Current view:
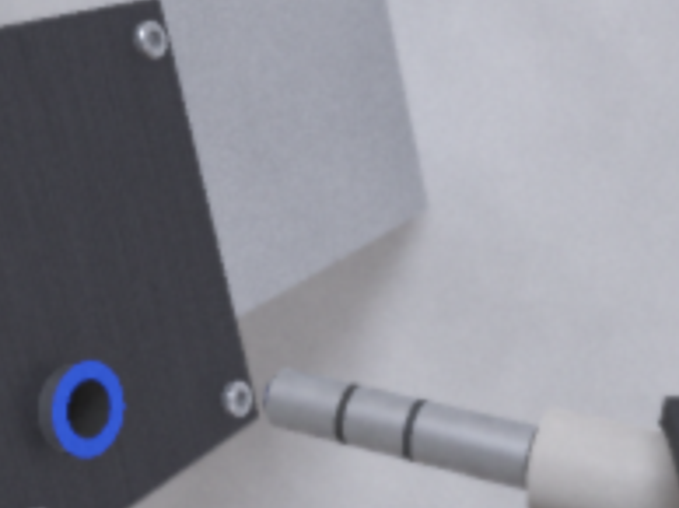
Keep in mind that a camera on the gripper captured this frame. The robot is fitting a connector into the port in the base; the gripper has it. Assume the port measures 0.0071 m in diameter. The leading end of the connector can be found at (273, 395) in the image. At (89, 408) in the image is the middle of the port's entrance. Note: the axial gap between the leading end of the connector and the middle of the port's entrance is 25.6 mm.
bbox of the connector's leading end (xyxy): [263, 375, 283, 415]
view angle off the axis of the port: 43 degrees
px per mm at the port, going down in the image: 8.6
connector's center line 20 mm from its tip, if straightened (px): (433, 399)
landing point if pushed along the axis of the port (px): (106, 391)
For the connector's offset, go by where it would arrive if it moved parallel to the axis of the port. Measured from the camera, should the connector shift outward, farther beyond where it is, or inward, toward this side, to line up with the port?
Inward
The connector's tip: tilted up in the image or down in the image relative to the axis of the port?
up
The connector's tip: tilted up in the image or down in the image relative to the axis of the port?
up
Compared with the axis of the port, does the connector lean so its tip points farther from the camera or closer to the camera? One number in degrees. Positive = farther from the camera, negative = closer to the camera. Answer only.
-11
